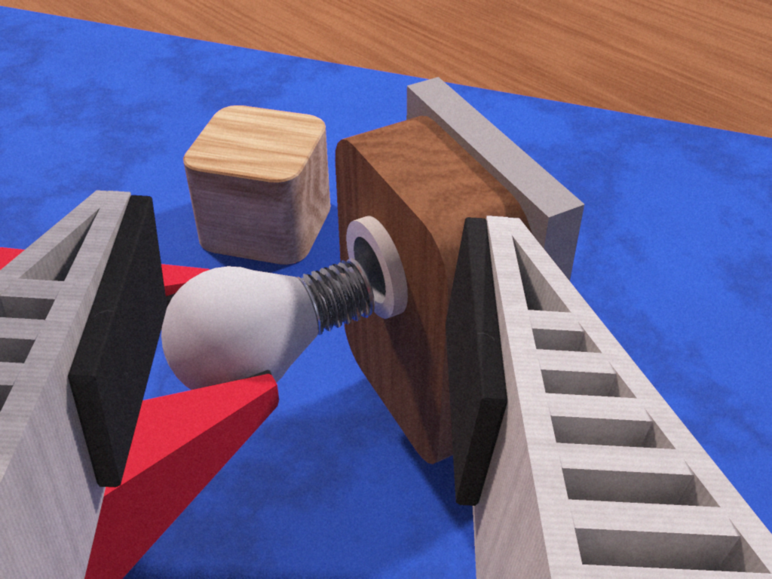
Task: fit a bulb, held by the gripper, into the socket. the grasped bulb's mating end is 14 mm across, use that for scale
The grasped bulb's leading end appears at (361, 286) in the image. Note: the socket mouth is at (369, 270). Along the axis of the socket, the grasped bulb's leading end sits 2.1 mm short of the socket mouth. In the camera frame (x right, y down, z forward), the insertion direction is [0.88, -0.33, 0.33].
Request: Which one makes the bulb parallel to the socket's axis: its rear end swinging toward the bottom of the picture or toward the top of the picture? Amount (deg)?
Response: 0°

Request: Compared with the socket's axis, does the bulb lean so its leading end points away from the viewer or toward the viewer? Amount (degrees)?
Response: 0°

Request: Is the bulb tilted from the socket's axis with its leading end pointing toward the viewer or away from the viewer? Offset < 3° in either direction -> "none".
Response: none

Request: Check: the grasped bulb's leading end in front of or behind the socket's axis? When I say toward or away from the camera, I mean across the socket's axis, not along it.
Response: behind

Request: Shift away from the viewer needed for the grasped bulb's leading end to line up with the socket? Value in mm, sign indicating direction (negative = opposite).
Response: -2.6
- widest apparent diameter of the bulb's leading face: 60 px
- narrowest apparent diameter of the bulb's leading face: 19 px
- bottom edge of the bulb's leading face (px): (371, 314)
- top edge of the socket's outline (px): (357, 237)
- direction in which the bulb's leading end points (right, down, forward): [0.88, -0.33, 0.33]
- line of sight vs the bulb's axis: 72°
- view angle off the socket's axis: 71°
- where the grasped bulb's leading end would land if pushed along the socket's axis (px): (370, 283)
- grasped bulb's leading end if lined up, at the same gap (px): (360, 273)
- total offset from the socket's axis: 3.8 mm
